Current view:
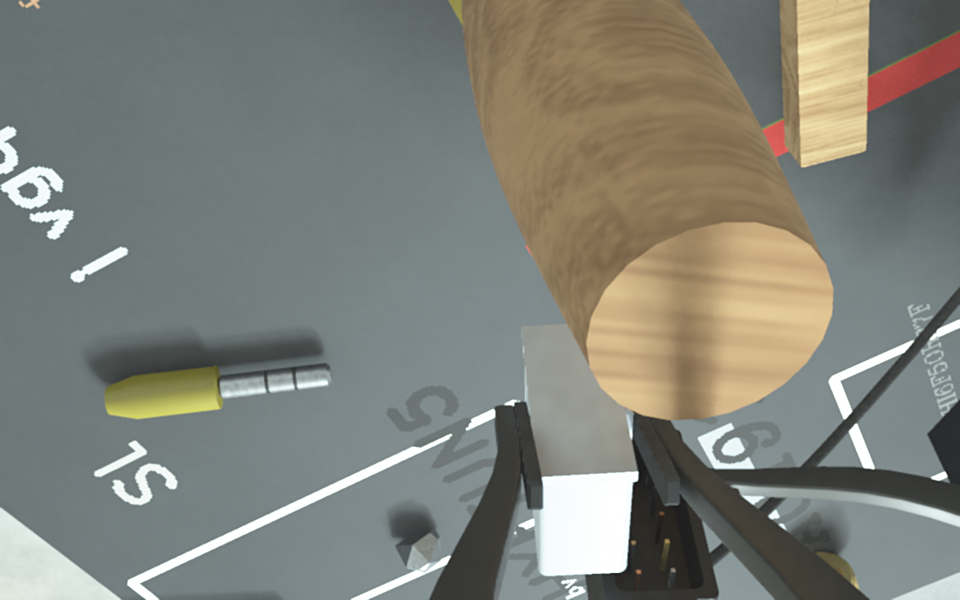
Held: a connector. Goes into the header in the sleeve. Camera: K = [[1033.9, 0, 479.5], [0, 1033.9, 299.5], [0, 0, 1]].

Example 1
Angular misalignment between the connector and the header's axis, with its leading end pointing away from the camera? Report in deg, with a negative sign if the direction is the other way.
-2

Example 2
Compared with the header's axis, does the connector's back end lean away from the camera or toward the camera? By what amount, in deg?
Away, 2 deg

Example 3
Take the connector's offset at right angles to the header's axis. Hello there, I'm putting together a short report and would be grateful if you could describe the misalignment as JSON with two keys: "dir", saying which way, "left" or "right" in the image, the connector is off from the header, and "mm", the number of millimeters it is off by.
{"dir": "left", "mm": 13.1}

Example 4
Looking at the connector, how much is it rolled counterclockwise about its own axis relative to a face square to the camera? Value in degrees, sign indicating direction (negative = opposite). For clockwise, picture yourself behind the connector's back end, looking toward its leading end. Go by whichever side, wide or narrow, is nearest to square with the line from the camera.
7

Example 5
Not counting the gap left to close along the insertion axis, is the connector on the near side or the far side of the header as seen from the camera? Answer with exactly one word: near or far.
near

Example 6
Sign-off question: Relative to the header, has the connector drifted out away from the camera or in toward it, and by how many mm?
In toward the camera, 3.8 mm

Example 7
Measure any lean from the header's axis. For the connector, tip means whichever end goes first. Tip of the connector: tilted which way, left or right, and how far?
2° to the right

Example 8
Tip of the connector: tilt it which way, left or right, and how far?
2° to the left
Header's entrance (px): (645, 509)
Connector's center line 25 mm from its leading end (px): (574, 394)
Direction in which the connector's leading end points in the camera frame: [0.04, 0.78, 0.63]
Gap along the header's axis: 5.7 mm
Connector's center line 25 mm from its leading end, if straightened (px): (579, 399)
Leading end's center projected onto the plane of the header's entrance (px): (571, 516)
